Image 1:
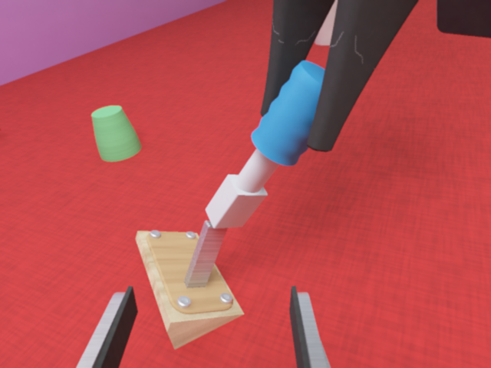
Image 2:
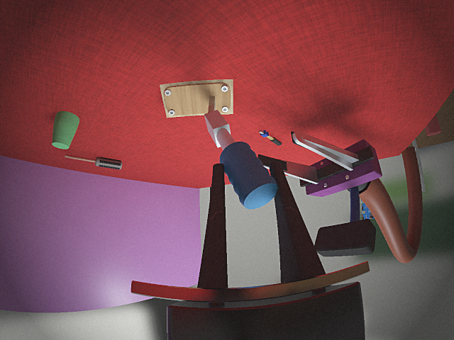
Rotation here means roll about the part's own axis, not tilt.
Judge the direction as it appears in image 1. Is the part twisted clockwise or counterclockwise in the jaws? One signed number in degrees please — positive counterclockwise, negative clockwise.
7
